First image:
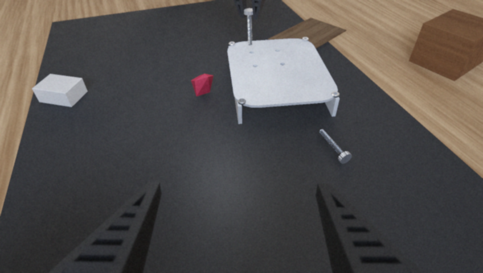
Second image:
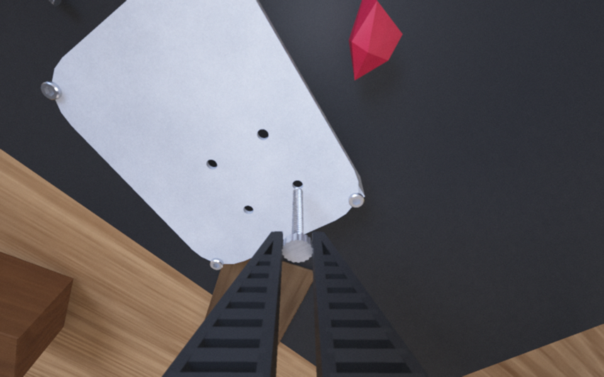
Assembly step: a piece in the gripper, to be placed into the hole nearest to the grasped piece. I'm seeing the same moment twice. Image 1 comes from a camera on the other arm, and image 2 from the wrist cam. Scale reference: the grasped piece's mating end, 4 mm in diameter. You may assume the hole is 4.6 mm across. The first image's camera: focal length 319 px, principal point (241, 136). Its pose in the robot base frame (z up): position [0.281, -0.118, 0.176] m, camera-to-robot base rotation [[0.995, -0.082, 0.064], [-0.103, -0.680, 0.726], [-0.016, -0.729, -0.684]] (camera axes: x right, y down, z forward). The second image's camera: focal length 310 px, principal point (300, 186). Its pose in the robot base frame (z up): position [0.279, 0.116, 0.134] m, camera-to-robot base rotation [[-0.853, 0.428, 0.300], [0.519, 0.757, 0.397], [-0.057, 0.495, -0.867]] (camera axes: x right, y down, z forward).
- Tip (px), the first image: (250, 44)
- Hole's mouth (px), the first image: (251, 52)
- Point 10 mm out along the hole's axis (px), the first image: (251, 42)
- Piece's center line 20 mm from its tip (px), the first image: (249, 24)
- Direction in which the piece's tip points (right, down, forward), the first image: [0.05, 0.78, 0.63]
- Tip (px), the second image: (297, 191)
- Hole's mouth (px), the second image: (297, 185)
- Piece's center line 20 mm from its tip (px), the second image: (297, 224)
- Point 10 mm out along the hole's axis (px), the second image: (295, 197)
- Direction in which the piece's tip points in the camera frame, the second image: [0.00, -0.54, 0.84]
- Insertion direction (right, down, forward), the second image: [0.06, -0.49, 0.87]
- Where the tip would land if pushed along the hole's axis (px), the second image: (299, 180)
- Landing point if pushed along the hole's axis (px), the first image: (250, 53)

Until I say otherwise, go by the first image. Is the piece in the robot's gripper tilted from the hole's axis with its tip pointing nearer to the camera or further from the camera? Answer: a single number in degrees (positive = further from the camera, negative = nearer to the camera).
-4

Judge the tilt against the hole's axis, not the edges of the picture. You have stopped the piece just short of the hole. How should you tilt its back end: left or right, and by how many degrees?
Right, 2°

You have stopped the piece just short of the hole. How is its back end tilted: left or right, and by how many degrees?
Left, 2°

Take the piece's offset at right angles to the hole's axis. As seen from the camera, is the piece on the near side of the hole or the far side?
near

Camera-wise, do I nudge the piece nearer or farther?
farther

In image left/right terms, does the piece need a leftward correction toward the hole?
No

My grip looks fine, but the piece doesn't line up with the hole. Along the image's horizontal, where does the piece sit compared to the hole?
To the left of it.
